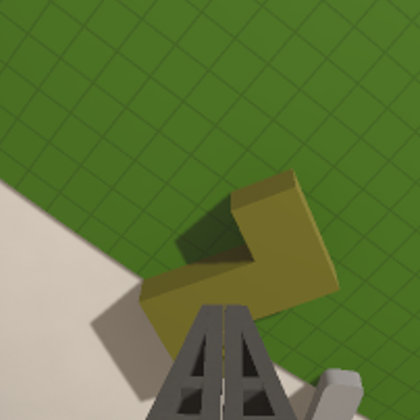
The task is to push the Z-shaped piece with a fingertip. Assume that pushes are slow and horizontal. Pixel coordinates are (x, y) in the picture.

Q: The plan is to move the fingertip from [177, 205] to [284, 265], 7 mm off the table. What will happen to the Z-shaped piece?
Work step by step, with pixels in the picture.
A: In the picture, it goes mostly right.
The center of mass is at [238, 285].
The push's line passes above the center of mass.
Pushing right, above the center of mass, turns it clockwise.
Answer: It slides, and turns clockwise by about 25° (seen from above).
